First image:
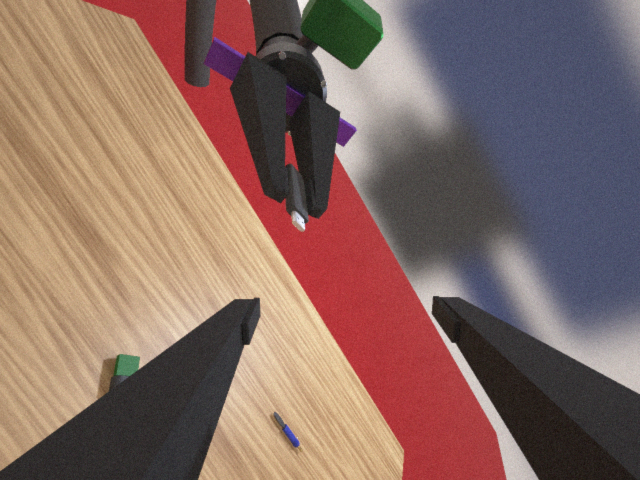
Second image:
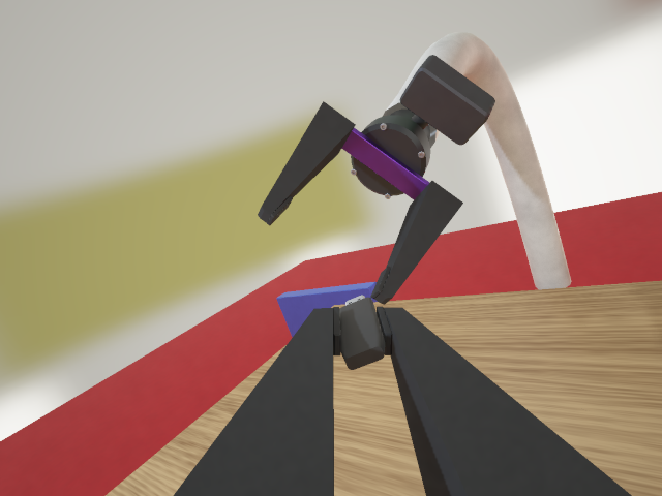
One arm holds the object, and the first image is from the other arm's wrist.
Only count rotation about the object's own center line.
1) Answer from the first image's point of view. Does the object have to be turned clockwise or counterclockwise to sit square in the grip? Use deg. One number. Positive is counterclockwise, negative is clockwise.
22.8
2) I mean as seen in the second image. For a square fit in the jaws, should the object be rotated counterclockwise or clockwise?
Clockwise
